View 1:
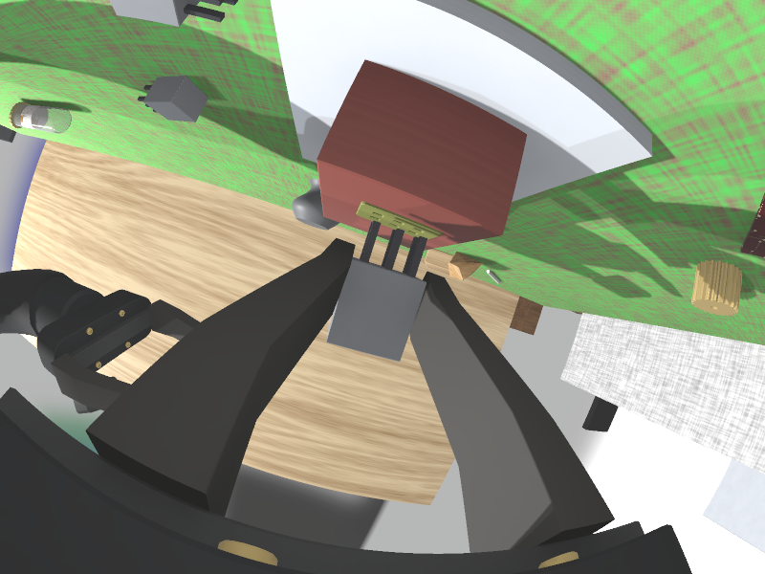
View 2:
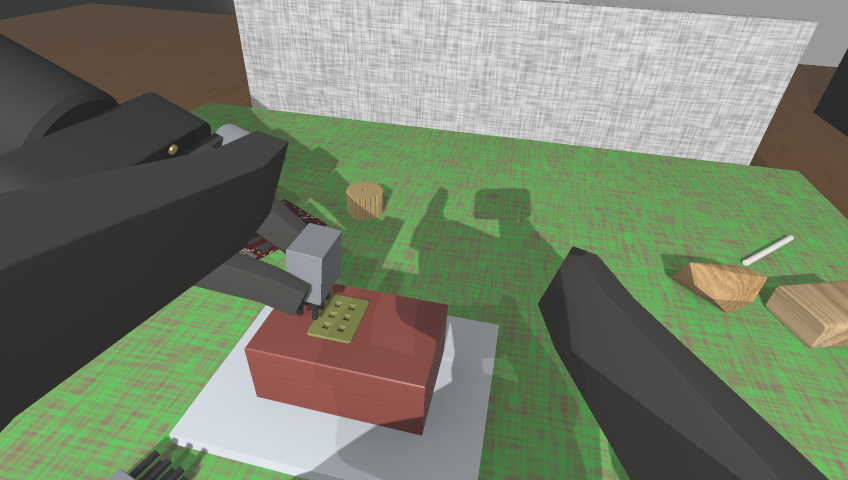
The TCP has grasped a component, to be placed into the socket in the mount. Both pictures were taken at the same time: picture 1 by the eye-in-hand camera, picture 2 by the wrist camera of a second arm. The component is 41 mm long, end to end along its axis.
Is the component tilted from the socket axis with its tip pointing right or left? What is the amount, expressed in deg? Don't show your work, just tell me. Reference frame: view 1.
left, 1.6 degrees
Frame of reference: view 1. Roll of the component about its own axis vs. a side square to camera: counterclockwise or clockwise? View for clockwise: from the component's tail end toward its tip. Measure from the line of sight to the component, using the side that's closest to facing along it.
clockwise
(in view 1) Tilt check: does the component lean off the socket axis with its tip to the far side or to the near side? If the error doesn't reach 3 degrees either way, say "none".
near side
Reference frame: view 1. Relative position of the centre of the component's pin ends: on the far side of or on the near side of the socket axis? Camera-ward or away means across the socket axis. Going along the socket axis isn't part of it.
near side
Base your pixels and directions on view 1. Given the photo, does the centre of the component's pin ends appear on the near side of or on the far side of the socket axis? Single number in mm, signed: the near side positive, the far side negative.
+13.1
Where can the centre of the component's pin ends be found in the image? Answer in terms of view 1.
(398, 230)
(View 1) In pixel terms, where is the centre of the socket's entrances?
(396, 224)
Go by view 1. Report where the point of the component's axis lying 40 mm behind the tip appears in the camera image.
(363, 340)
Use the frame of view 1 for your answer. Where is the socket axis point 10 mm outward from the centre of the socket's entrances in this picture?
(387, 248)
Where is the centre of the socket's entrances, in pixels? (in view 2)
(339, 316)
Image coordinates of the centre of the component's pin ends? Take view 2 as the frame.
(314, 305)
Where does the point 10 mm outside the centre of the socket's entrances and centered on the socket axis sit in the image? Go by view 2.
(338, 301)
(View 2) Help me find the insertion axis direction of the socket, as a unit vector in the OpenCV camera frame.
[-0.04, 0.82, 0.57]
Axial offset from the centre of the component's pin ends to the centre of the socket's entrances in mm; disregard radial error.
4.4 mm
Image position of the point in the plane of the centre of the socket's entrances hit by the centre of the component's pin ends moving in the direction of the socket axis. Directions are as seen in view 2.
(314, 312)
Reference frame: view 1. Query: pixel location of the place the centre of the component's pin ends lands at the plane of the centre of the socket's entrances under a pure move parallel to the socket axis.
(402, 218)
